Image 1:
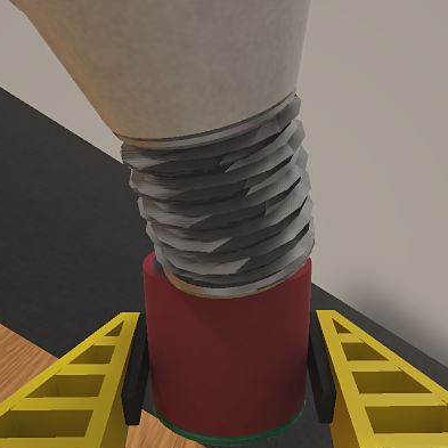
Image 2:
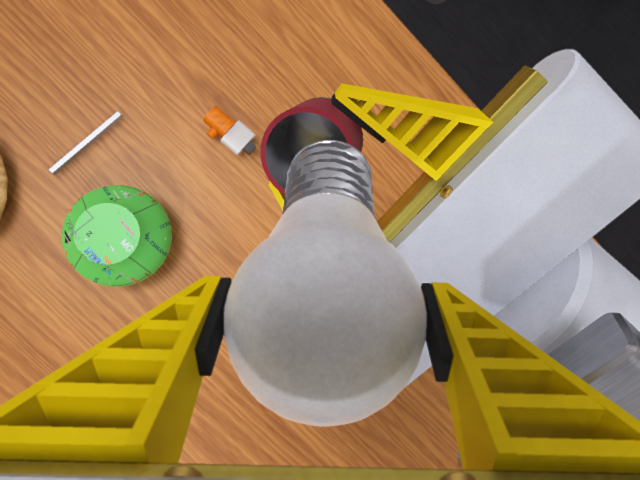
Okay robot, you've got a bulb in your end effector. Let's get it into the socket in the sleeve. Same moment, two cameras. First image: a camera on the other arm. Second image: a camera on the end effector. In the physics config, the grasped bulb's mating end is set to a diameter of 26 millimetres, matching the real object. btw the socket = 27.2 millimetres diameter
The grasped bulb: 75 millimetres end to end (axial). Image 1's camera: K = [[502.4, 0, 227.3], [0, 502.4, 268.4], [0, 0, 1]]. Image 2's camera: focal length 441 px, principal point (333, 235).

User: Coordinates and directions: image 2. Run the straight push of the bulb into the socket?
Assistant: No. Swing the bulb's tail end 7° left and 21° toward the top of the picture, pivoting on its leading end. Shift the bulb 8.0 mm left and 4.1 mm toward the top of the picture. Then slide it straight in.
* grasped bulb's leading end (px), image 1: (237, 249)
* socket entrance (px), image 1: (227, 259)
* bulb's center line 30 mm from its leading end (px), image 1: (193, 62)
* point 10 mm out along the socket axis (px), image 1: (226, 205)
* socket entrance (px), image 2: (307, 156)
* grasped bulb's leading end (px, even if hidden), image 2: (329, 174)
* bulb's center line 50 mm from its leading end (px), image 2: (326, 304)
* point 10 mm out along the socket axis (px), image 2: (300, 164)
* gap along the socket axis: 4.6 mm
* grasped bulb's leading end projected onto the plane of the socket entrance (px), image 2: (332, 170)
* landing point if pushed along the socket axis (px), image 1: (238, 275)
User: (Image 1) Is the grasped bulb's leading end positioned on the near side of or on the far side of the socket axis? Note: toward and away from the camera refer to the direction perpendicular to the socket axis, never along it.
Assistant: near side
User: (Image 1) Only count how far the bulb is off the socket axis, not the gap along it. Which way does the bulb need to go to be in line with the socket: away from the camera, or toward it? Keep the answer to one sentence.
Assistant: It needs to go away from the camera.
